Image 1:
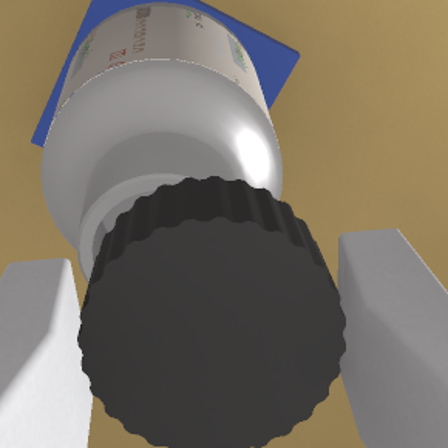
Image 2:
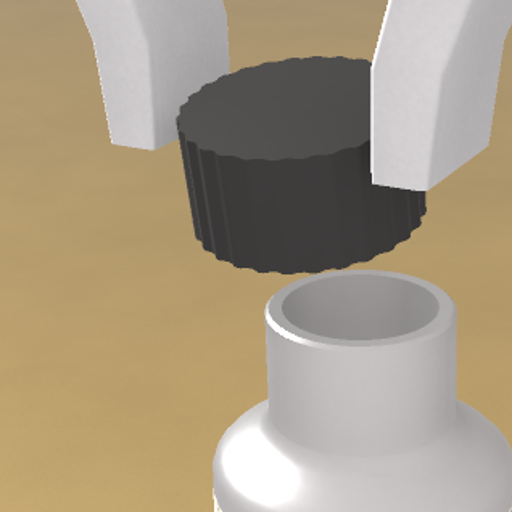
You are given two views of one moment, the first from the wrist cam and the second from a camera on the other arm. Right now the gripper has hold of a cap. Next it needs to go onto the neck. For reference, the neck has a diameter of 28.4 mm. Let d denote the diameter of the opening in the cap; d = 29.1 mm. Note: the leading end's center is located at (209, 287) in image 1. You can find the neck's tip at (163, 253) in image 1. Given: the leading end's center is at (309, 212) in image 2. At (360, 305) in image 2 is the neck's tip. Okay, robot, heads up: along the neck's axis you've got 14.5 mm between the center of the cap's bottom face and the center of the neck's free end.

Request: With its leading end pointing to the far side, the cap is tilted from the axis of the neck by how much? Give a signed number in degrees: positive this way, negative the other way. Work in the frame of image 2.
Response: 8.7
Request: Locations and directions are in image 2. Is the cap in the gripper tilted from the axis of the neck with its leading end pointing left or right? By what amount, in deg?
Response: right, 4.2 deg
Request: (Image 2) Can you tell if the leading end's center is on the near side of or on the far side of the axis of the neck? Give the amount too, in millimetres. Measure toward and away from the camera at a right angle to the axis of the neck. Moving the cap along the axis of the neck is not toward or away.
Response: far side, 1 mm
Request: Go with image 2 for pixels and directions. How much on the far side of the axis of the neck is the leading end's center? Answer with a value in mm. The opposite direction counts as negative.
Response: 1
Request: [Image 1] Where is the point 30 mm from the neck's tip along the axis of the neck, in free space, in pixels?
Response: (163, 371)
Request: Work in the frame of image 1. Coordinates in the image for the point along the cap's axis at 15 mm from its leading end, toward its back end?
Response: (212, 335)
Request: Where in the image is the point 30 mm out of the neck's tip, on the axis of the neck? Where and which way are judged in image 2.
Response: (356, 112)
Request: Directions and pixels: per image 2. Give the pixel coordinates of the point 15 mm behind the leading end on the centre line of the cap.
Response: (298, 120)
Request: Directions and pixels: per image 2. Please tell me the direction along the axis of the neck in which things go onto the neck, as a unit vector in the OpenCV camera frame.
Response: [0.05, 0.94, 0.33]
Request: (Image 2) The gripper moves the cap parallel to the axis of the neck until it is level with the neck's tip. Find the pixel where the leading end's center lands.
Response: (311, 302)
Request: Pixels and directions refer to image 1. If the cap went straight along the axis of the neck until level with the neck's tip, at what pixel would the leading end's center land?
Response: (204, 237)
